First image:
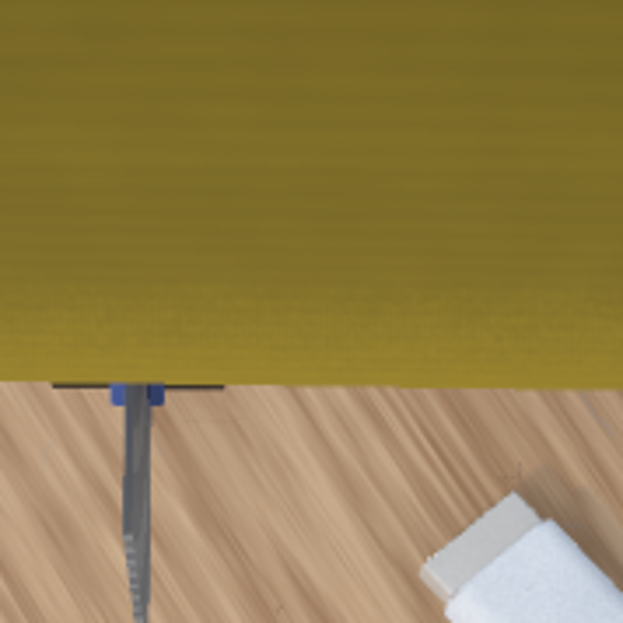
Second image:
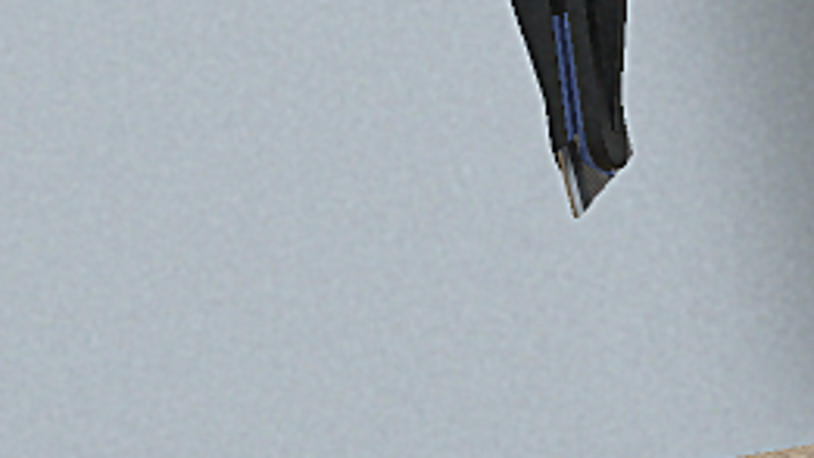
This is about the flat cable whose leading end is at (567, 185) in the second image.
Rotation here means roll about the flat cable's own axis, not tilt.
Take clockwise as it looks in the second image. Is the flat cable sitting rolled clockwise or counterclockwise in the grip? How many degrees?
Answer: clockwise, 5 deg
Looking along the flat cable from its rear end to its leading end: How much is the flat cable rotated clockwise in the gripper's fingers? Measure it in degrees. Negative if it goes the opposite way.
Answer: -5
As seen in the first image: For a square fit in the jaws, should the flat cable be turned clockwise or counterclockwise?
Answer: clockwise
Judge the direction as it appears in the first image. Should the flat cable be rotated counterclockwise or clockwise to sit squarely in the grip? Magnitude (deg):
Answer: clockwise, 5 deg
